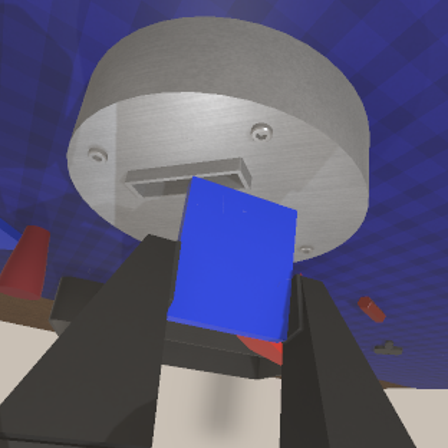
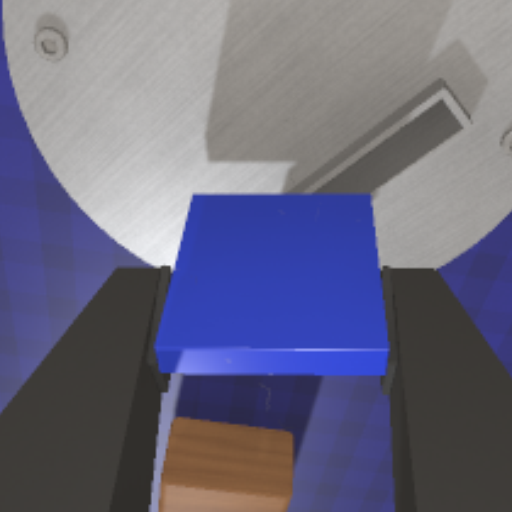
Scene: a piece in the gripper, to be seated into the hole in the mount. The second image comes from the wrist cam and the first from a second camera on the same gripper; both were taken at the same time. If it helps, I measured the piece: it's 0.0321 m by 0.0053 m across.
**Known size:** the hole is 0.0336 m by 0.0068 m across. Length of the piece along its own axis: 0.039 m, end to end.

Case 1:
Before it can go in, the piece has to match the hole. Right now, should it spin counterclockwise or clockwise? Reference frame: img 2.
counterclockwise

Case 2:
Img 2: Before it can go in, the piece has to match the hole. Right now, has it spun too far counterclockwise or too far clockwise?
clockwise

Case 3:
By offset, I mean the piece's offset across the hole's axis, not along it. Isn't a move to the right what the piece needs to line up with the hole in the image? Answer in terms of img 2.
Yes

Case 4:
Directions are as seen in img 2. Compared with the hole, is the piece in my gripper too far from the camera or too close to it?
It's too far from the camera.
